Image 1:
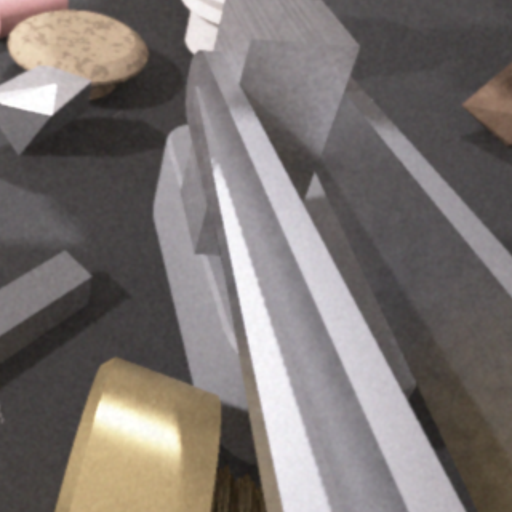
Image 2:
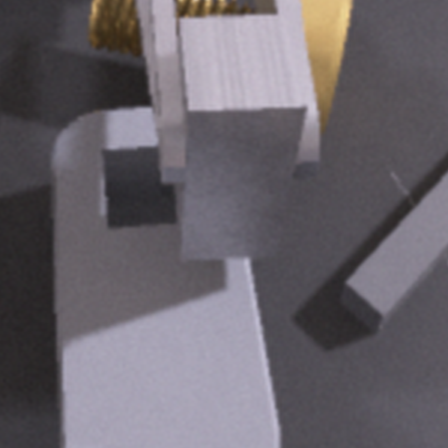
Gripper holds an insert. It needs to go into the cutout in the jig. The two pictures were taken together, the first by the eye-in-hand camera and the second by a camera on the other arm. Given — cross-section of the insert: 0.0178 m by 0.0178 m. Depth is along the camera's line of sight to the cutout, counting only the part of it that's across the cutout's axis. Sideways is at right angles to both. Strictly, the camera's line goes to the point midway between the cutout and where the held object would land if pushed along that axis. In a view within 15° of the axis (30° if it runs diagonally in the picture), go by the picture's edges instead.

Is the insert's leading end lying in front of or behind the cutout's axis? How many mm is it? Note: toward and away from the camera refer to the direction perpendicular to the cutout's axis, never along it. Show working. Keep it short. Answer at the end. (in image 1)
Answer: Image 1: leading end at [228, 224], cutout at [302, 295]
Image 2: leading end at [223, 215], cutout at [147, 184]
Let g be the gap along the axis, d the offset away from image 1's camera, and s the offset to the right in image 1
s ≈ -17.6 mm
In image 1 it looks 6.5 mm out along the axis: 0.72 g + 0.69 d + 0.06 s = 6.5
In image 2 it looks -5.7 mm out along the axis: 0.48 g - 0.79 d + 0.38 s = -5.7
Solving: g = 7.4 mm, d = 3.2 mm
Final answer: 3.2 mm behind
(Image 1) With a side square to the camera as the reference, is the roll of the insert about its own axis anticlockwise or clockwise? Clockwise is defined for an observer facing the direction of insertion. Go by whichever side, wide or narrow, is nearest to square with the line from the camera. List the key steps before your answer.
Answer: Across its leading end, its midline runs from [186, 221] to [270, 227]
Square to the camera, that would run from [187, 209] to [271, 239]
So it's rolled about 24° anticlockwise
Final answer: anticlockwise
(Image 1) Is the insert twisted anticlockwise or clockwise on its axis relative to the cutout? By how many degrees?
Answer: 3 degrees clockwise
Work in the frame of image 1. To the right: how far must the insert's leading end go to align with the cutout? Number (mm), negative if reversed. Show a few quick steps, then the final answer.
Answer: Leading end at [228, 224], cutout at [302, 295]
Gap along the axis ≈ 7.3 mm
Pushed straight in, it lands at [221, 249]
Its miss has a component of 91.7 px to the left
Scale that way ≈ 5.21 px/mm
Offset = 91.7 / 5.21 = 17.6 mm
Final answer: +17.6
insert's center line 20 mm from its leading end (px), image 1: [249, 151]
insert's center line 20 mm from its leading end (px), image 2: [229, 160]
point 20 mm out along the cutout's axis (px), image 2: [147, 133]
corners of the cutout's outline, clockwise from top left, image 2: [101, 149], [185, 143], [196, 221], [107, 229]
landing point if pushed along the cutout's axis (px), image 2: [221, 232]
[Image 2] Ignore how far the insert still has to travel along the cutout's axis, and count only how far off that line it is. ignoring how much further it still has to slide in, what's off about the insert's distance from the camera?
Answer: it's too close
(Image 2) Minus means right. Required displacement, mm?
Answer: 15.3 mm
